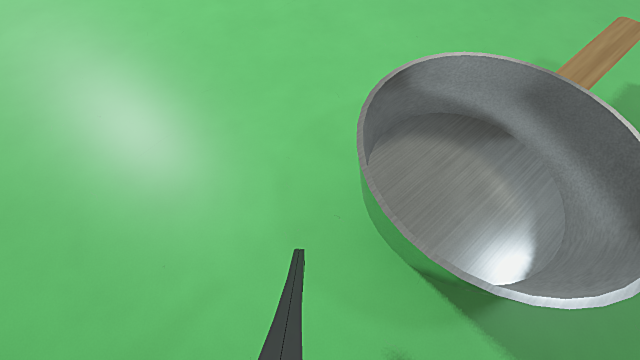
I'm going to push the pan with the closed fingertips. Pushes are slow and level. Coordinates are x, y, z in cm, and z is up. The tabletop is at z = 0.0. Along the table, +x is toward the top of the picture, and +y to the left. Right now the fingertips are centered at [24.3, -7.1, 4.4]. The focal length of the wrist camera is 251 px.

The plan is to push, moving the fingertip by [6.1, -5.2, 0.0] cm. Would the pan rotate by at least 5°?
Yes
